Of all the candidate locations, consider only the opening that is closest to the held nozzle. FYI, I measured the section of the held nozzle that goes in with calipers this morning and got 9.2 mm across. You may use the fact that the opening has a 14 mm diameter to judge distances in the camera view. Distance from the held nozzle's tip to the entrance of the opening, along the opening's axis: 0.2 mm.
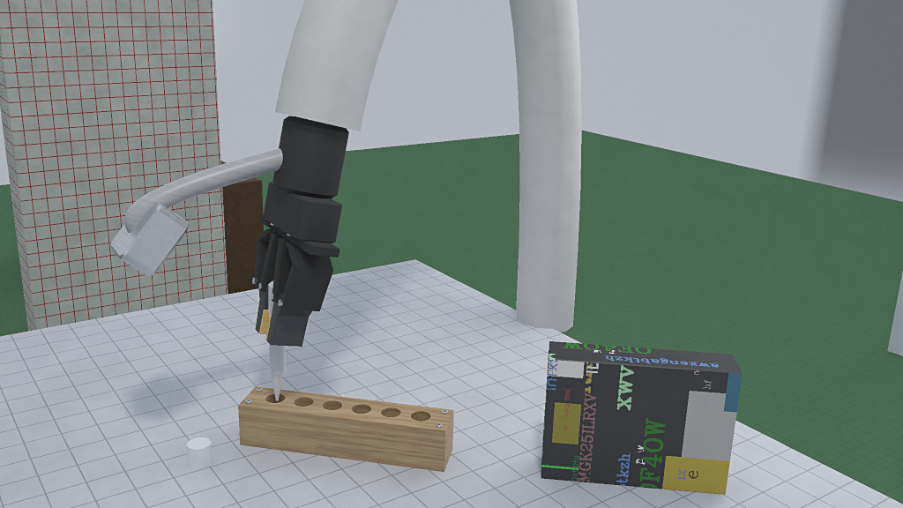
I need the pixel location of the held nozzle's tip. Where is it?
[277, 400]

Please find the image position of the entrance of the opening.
[275, 398]

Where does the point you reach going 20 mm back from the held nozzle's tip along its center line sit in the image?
[277, 376]

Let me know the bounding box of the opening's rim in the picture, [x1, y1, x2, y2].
[265, 394, 285, 403]

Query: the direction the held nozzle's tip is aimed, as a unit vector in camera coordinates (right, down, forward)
[-0.07, 0.93, 0.36]

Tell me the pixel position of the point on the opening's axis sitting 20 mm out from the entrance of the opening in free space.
[274, 373]

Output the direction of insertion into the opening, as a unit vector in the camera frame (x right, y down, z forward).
[-0.03, 0.95, 0.30]

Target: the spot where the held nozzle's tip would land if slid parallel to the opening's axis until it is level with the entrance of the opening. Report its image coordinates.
[277, 400]

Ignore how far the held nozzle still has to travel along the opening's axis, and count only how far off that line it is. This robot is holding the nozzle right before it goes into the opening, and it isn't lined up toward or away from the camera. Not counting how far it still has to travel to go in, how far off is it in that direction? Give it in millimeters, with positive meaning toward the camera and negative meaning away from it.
+3.5 mm

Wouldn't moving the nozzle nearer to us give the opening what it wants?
No

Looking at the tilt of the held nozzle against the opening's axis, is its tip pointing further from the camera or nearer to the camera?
Further

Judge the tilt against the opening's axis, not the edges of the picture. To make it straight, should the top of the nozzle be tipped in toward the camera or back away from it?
It should be tipped 5 degrees back away from the camera.

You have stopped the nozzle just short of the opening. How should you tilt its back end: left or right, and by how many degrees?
Left, 2°

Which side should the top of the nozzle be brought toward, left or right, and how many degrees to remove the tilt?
Left, 2°
